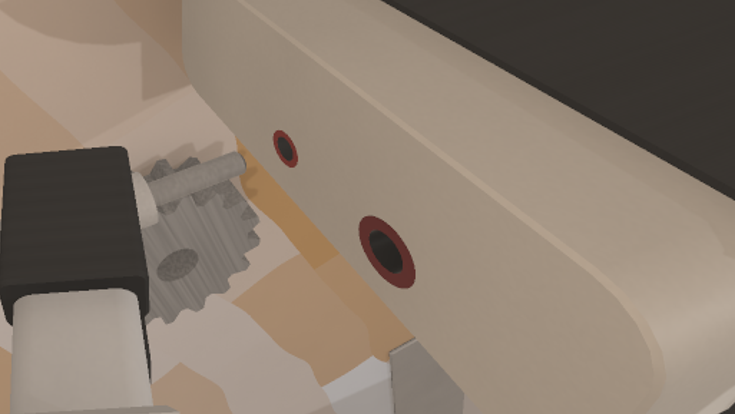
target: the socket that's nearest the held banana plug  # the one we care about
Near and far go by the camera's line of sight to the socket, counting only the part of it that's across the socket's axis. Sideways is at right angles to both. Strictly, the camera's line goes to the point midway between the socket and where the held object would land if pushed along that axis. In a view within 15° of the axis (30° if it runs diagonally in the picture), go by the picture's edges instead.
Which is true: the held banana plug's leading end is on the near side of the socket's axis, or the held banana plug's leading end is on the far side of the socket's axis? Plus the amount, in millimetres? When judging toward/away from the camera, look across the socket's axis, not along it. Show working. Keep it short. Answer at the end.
Tip at (241, 161), socket at (285, 148)
Gap along the axis ≈ 10.1 mm
Pushed straight in, it lands at (293, 143)
Its miss has a component of 9.4 px to the near side
Scale that way ≈ 2.83 px/mm
Offset = 9.4 / 2.83 = 3.3 mm
=> Near side, 3.3 mm
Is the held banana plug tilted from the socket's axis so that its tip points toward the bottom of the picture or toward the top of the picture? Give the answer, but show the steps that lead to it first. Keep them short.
Tip at (241, 161)
10 mm back along its center line: (189, 180)
If it were straight, that would be at (188, 178)
The difference has a component of 2.1 px toward the bottom of the picture
At about 6.26 px/mm, that's 2.1 / 6.26 = 0.3 mm
Its rear end leans asin(0.3 / 10) = 2° that way, so its tip points toward the top of the picture
=> Up
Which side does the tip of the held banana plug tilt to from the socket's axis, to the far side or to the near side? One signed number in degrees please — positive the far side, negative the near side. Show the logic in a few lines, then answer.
If it were straight, the held banana plug would be seen about 66° from end-on
It's seen about 67° from end-on
Its rear end leans 67 - 66 = 1° to the far side, so its tip points to the near side
=> -1
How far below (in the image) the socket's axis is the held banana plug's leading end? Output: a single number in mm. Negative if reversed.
-0.3
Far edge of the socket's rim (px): (279, 150)
